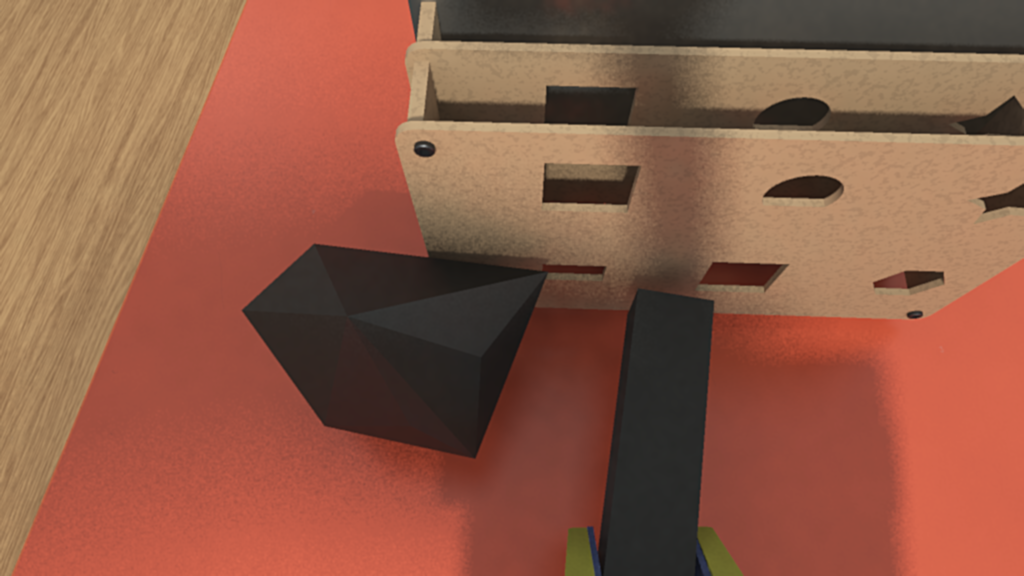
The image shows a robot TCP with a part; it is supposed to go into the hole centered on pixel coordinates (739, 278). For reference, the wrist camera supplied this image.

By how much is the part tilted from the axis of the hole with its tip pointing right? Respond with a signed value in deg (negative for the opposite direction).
8
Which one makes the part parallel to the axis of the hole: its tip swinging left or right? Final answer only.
Left
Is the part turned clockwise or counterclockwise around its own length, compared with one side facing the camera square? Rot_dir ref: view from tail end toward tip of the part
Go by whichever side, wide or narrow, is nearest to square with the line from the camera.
Clockwise
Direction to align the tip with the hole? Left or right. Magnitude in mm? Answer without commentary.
Right, 18.7 mm
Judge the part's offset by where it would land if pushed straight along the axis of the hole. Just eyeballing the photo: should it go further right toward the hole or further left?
It should go further right.
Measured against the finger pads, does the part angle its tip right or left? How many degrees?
Right, 11°
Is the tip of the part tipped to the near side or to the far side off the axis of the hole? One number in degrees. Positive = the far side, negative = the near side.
3
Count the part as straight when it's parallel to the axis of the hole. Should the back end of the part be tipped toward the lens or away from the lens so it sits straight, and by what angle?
Away from the lens, 3°
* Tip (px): (668, 308)
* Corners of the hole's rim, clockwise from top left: (712, 261), (789, 264), (764, 292), (694, 290)
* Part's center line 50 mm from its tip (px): (648, 502)
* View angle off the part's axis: 67°
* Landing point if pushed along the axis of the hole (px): (666, 277)
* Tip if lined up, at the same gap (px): (742, 308)
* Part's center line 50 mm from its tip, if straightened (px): (678, 506)
